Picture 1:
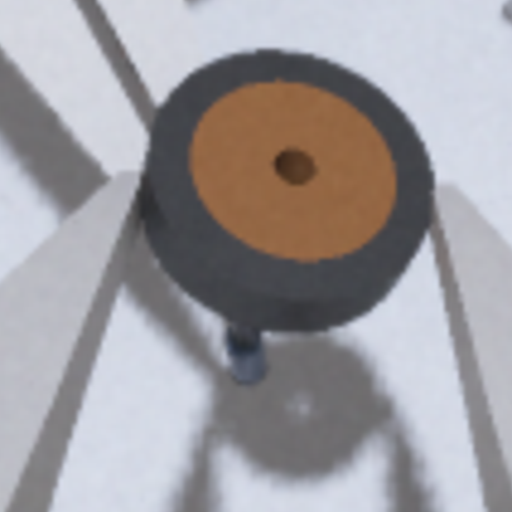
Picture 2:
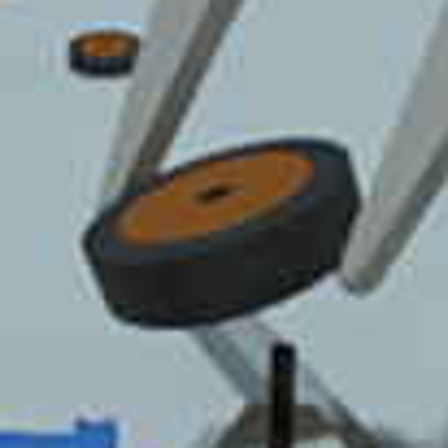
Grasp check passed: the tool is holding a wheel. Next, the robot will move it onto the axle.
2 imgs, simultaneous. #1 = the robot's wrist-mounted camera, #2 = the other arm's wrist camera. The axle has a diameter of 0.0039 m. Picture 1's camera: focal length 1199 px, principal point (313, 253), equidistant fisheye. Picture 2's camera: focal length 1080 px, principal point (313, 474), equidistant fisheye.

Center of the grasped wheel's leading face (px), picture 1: (277, 208)
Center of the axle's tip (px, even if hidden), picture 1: (229, 243)
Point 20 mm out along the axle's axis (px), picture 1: (222, 196)
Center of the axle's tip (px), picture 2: (282, 347)
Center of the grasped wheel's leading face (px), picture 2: (236, 260)
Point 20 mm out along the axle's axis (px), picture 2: (287, 206)
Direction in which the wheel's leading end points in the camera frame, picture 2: [0.27, 0.78, 0.56]
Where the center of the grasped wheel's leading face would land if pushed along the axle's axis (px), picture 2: (236, 339)
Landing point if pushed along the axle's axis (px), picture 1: (278, 234)
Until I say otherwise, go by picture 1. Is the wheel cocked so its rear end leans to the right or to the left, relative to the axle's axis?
Right
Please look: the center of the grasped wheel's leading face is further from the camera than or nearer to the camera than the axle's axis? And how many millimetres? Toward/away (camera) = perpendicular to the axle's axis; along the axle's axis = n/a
Further, 0.7 mm
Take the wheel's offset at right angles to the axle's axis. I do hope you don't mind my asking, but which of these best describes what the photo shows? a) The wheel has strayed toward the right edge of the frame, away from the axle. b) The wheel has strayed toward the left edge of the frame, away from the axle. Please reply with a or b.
a
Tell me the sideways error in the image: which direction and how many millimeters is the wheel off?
Right, 6.9 mm
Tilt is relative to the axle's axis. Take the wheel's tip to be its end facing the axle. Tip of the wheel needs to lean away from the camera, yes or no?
Yes
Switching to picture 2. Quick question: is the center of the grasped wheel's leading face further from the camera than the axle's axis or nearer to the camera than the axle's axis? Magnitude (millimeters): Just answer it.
Further, 2.5 mm
